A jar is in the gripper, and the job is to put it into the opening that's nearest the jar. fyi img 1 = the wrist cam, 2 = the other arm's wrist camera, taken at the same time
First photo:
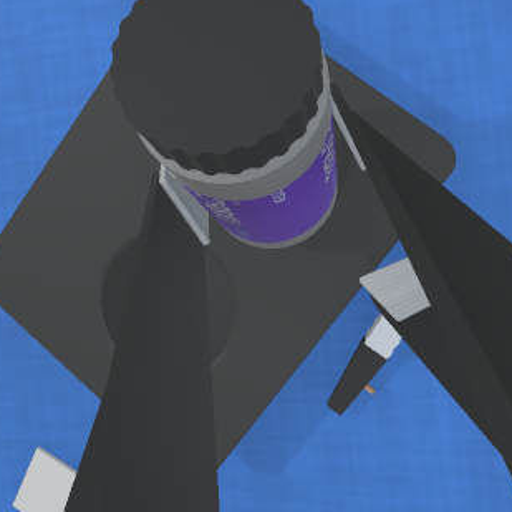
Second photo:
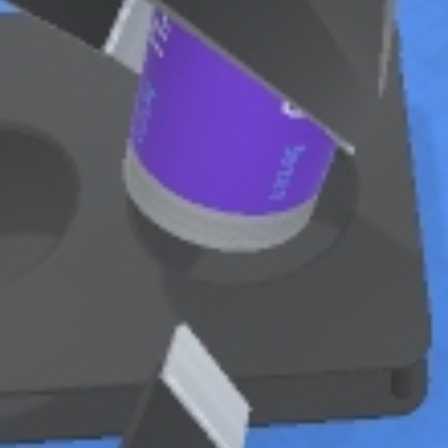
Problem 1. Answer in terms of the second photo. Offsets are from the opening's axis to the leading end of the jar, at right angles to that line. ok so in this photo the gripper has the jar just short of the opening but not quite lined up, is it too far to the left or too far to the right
too far to the left
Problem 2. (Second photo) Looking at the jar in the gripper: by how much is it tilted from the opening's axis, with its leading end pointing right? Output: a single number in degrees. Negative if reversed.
-20
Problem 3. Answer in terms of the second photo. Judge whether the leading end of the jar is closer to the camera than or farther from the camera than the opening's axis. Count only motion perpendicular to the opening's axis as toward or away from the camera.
closer
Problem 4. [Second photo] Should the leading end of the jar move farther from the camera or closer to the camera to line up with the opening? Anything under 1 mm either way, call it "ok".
farther
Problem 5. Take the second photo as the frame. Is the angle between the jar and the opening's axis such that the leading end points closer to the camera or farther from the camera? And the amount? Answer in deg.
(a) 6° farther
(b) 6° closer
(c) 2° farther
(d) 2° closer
b
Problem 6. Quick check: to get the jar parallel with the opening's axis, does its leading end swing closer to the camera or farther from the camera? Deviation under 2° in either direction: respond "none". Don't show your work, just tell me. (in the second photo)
farther
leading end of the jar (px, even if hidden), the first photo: (272, 184)
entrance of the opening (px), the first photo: (270, 161)
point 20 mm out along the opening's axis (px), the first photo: (256, 167)
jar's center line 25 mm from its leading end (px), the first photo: (261, 160)
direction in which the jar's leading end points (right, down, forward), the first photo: [0.18, 0.35, 0.92]
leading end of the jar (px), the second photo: (219, 189)
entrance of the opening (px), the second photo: (244, 190)
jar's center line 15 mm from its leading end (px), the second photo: (235, 132)
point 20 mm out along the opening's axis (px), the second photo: (231, 125)
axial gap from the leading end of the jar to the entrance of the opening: 7 mm
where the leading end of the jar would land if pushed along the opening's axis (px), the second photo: (224, 211)
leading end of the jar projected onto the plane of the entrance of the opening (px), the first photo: (277, 182)
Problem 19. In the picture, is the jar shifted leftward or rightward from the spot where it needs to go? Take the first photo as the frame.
It's shifted rightward.
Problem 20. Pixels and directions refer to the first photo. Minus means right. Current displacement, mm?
-2 mm
